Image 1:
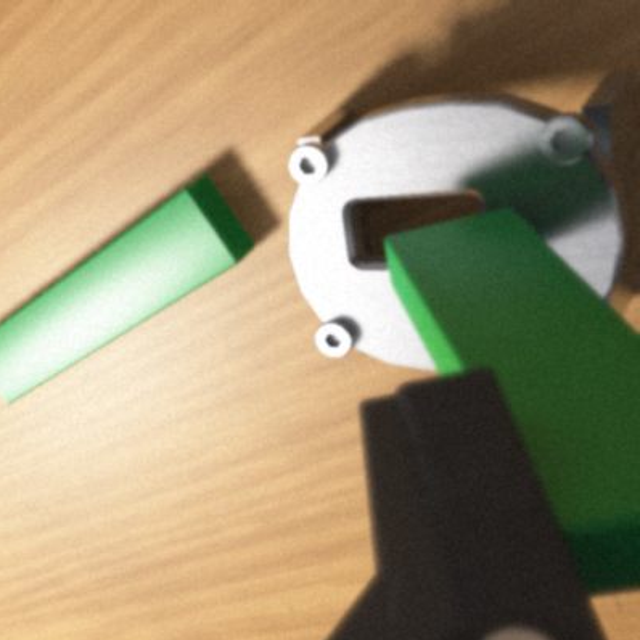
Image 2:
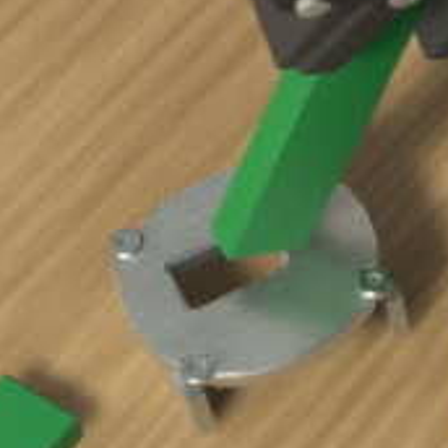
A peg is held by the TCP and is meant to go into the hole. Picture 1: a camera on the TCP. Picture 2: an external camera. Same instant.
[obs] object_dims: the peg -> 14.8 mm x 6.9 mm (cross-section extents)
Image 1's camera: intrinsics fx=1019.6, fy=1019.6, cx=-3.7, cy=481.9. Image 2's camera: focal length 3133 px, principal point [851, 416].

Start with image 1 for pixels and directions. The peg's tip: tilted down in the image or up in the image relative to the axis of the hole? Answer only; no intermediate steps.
down
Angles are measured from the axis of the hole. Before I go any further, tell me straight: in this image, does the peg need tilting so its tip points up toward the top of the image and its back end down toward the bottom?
Yes
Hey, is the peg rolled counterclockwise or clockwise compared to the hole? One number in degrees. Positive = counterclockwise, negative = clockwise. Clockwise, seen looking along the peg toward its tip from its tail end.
1
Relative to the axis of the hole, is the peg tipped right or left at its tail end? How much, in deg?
right, 27°
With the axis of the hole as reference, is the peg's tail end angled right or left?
right
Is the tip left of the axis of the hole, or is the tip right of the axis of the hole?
right
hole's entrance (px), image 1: [412, 232]
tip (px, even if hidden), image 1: [448, 246]
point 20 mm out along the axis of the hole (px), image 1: [354, 298]
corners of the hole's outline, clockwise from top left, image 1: [345, 204], [478, 195], [482, 262], [353, 266]
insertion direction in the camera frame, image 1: [0.59, -0.54, 0.60]
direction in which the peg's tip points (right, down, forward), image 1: [0.14, -0.51, 0.85]
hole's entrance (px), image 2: [226, 264]
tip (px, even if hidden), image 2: [257, 240]
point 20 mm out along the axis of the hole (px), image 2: [206, 199]
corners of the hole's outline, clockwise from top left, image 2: [165, 266], [262, 219], [287, 261], [190, 308]
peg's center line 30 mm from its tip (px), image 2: [320, 108]
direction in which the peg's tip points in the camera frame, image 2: [-0.44, 0.63, 0.64]
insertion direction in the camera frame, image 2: [-0.03, 0.45, 0.89]
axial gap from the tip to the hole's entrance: 3.6 mm
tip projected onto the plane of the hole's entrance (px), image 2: [260, 251]
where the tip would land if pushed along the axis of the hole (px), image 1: [457, 235]
